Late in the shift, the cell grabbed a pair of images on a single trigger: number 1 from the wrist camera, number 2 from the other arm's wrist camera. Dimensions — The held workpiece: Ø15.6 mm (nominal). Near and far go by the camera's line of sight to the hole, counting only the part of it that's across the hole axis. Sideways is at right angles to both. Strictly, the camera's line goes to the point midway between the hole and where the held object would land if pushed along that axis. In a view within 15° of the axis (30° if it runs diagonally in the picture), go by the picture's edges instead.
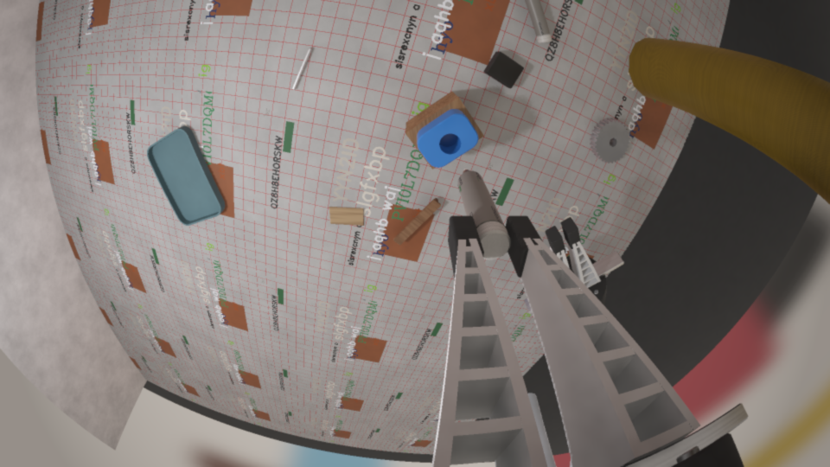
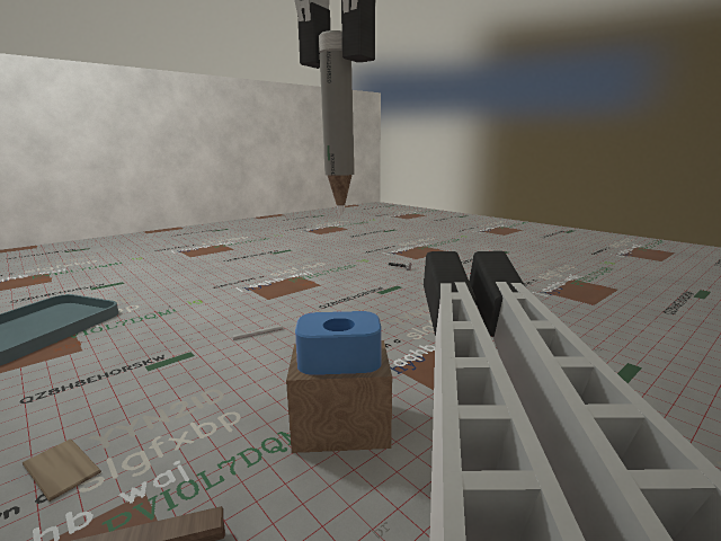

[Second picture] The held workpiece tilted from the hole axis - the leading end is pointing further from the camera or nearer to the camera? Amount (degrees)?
0°
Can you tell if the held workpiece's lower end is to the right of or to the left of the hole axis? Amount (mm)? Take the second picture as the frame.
3.0 mm right
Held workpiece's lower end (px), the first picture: [465, 169]
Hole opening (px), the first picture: [450, 144]
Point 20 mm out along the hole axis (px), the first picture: [453, 151]
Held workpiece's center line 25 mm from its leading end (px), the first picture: [471, 185]
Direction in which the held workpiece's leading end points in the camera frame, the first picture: [0.01, -0.54, 0.84]
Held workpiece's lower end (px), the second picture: [341, 215]
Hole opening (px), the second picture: [338, 324]
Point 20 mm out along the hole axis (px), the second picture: [337, 292]
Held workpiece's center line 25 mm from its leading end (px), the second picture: [339, 167]
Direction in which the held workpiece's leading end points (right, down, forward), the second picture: [0.02, 0.96, 0.29]
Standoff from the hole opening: 64.9 mm
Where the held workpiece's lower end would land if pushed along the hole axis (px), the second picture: [343, 324]
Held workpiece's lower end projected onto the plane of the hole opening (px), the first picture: [453, 142]
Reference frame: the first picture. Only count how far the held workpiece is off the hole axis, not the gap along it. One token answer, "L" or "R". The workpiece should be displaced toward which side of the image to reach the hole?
L
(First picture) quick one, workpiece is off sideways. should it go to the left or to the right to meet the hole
to the left
